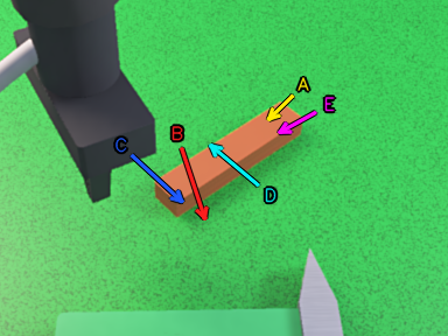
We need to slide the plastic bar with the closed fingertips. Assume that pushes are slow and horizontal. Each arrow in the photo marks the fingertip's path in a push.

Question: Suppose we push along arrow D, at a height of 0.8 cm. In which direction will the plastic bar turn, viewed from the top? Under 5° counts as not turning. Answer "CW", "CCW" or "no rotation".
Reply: CW
